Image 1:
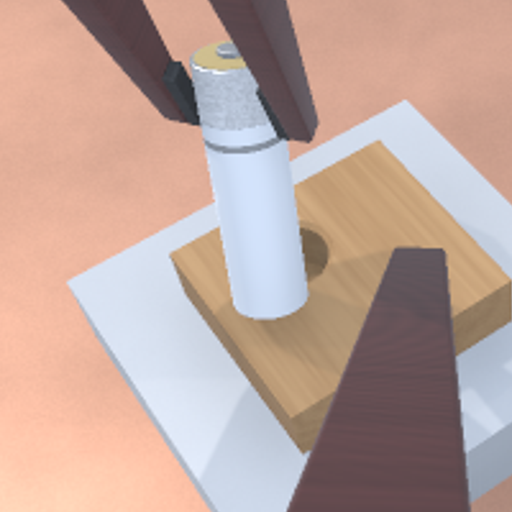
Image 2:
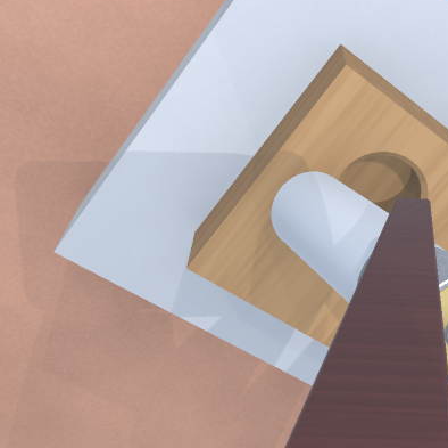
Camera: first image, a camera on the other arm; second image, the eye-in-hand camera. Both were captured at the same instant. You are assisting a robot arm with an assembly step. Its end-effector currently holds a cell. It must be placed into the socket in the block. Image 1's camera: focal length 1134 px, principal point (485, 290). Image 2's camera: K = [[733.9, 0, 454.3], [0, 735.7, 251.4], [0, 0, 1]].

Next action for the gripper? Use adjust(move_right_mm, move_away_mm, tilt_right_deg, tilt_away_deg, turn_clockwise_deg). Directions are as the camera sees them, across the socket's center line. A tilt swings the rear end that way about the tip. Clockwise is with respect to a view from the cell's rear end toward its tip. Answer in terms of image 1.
adjust(6.2, 11.6, -6, -20, 0)
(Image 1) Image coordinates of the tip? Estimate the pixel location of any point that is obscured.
(271, 299)
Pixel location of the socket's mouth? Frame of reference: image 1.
(291, 253)
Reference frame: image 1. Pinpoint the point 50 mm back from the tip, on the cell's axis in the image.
(232, 53)
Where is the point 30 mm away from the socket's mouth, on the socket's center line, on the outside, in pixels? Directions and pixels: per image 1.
(265, 152)
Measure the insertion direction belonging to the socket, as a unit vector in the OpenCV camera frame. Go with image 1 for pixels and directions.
[0.02, 0.58, 0.82]
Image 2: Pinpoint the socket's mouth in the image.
(381, 195)
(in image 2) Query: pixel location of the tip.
(309, 210)
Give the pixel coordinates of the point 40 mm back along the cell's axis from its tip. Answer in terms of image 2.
(420, 297)
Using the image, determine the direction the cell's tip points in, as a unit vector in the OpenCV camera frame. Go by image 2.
[-0.53, -0.34, 0.78]
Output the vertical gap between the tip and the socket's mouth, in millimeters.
2 mm
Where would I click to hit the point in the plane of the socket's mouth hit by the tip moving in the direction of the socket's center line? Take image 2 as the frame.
(309, 204)
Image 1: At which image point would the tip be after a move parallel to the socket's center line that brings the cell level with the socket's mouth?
(273, 306)
